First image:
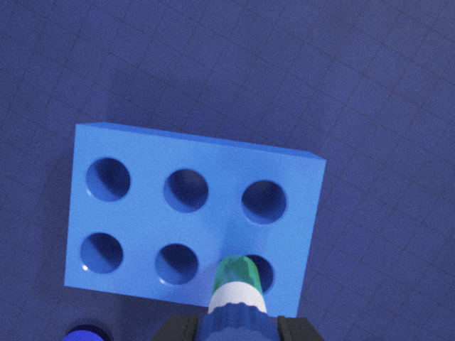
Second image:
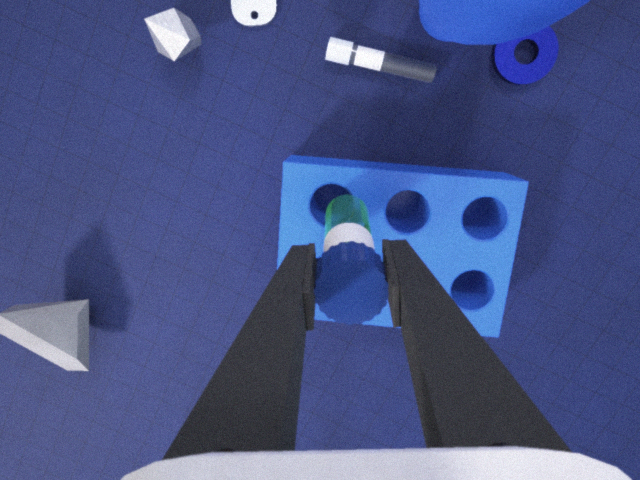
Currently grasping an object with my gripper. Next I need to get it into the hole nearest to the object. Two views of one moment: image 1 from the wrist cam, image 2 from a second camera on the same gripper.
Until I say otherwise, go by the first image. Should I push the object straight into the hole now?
No. Swing the object's back end 9° further from the camera, pivoting on its tip. Move the object 6.5 mm to the right and 3.6 mm further from the camera. Then push it straight in.
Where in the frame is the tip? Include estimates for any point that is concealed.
(236, 275)
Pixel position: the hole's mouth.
(251, 276)
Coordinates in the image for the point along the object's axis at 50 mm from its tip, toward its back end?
(237, 335)
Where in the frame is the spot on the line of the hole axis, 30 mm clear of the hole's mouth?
(256, 317)
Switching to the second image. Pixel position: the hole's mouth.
(331, 205)
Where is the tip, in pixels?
(346, 213)
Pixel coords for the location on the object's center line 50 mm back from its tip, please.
(349, 265)
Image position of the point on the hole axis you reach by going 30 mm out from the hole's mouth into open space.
(329, 220)
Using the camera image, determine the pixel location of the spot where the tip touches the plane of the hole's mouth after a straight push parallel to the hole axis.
(346, 211)
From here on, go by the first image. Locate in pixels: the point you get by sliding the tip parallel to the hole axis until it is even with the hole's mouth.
(236, 269)
